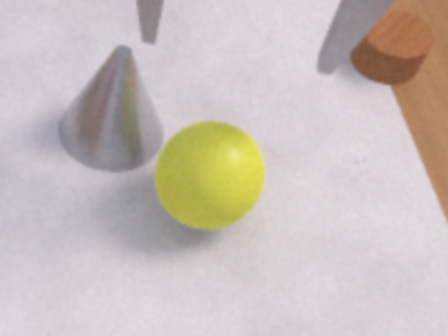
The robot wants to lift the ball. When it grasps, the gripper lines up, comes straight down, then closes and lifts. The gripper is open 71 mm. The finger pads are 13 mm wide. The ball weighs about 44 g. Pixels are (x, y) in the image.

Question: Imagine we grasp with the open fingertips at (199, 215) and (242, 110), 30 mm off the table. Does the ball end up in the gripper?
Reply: Yes
